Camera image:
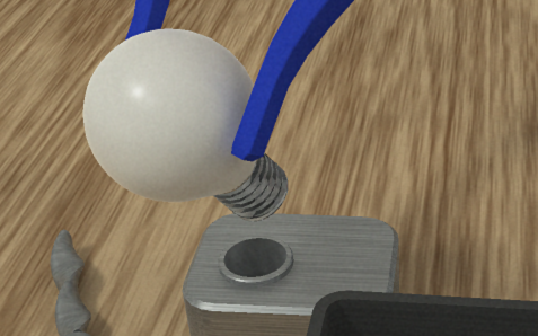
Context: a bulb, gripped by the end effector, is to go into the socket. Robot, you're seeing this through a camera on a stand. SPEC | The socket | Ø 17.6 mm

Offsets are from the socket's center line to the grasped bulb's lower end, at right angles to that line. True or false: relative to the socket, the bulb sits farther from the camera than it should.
False
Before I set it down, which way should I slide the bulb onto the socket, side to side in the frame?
Left
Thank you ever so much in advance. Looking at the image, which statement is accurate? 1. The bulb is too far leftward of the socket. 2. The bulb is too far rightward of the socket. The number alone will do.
2
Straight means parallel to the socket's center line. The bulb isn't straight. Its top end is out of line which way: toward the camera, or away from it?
toward
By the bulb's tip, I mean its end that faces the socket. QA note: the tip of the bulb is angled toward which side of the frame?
Right
